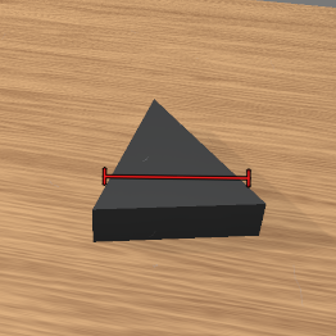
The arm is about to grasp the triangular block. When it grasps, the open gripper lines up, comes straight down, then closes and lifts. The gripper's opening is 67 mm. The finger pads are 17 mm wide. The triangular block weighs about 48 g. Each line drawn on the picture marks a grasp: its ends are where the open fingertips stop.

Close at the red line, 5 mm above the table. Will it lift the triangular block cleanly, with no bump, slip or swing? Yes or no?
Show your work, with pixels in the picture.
Open fingertips: (104, 176) and (248, 178)
Way in: clear.
The fingers overlap it by 12 mm from their tips.
Width at the pads: 48 mm
Once gripped, the pads press on it about 20° from head-on.
Weight: about 48 g
Center of mass: (168, 178), 5 mm horizontally from the middle of where it's gripped
The pads can hold that.
Answer: Yes
